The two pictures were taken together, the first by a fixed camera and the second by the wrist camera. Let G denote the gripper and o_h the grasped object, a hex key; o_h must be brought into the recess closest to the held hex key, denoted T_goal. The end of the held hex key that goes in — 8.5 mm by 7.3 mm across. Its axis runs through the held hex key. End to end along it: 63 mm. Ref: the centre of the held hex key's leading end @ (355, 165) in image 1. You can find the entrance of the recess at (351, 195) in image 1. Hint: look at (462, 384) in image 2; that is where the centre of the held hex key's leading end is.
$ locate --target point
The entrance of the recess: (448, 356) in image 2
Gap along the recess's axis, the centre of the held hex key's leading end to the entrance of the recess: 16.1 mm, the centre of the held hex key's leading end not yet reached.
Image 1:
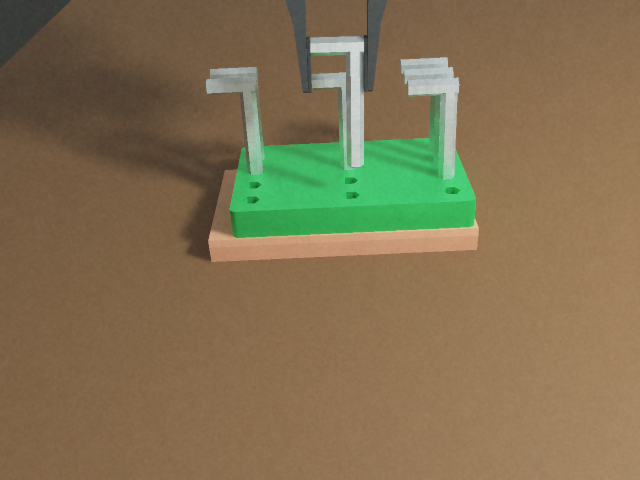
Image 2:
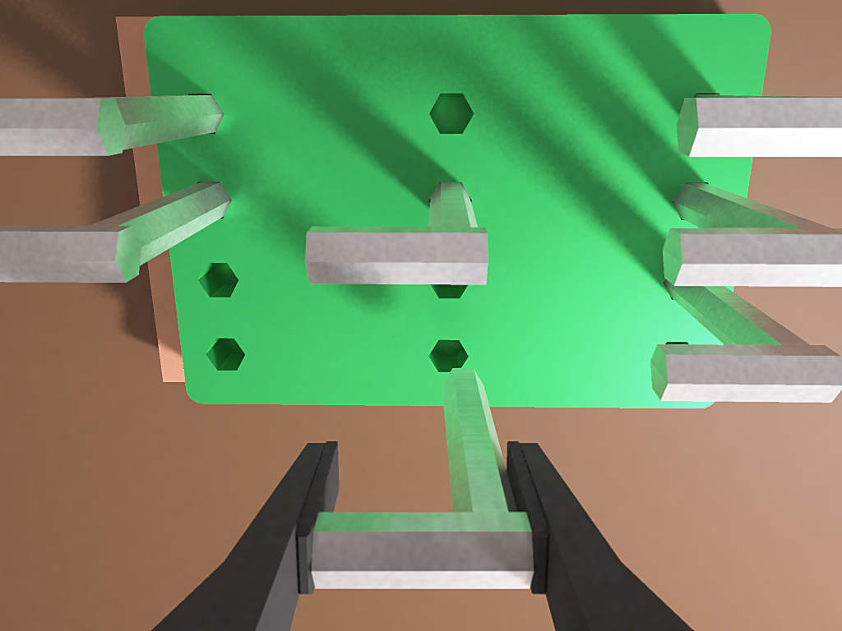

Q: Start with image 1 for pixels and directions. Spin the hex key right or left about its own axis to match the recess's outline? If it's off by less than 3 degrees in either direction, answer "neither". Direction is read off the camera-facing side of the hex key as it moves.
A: neither
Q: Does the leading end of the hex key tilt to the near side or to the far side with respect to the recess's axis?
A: Near side
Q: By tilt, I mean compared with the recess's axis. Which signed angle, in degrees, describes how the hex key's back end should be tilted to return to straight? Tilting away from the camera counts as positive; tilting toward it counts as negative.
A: -5°
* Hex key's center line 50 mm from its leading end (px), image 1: (354, 64)
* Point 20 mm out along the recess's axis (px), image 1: (349, 158)
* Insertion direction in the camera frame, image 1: [0.05, 0.87, 0.49]
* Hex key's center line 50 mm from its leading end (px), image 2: (485, 510)
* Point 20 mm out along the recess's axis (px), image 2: (449, 394)
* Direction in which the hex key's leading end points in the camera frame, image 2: [0.00, -0.21, 0.98]
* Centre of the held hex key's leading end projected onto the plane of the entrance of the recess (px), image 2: (460, 354)
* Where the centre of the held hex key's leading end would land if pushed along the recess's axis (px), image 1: (356, 194)
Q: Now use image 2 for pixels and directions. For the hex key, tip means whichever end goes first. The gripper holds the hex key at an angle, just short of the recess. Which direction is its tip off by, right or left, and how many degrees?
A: Left, 2 degrees
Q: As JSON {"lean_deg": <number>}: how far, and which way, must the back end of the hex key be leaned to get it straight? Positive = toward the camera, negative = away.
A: {"lean_deg": -5}
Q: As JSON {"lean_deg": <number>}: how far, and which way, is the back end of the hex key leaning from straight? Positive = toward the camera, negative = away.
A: {"lean_deg": 5}
